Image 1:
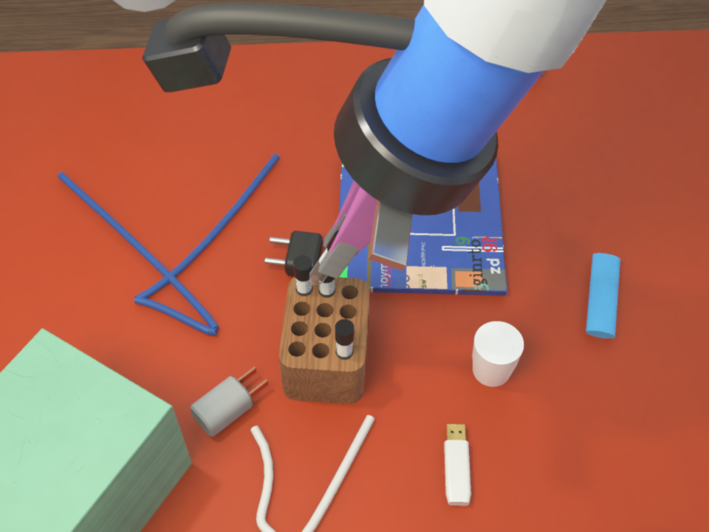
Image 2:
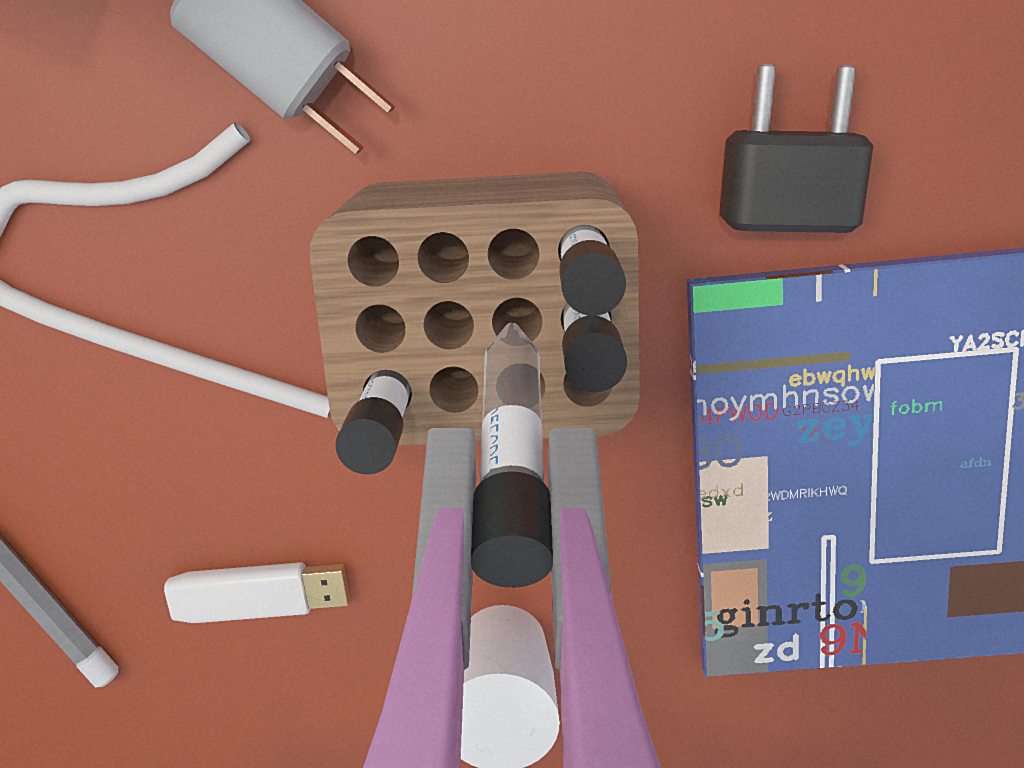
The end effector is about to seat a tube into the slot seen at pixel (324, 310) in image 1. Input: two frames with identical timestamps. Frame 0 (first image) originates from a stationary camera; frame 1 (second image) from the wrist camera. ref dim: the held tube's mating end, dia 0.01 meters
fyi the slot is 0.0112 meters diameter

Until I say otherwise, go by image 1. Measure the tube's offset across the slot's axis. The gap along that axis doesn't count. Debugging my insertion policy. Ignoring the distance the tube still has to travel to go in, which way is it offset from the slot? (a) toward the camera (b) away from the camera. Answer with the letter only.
b
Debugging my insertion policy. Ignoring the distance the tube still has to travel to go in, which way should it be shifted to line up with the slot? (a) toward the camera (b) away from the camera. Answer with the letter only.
a
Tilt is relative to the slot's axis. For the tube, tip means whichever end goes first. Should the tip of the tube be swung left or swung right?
It should be swung right.
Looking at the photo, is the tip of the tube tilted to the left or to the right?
To the left.
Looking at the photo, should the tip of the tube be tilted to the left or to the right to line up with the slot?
To the right.
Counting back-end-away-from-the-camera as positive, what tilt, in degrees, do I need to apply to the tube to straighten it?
3 degrees
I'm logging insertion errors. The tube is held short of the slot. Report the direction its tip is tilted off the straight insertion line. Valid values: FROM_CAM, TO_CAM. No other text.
FROM_CAM
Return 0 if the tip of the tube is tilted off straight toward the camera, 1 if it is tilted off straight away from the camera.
1
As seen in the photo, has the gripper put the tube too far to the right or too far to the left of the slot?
It has put it too far to the left.
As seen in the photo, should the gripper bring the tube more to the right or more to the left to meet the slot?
It should bring it more to the right.
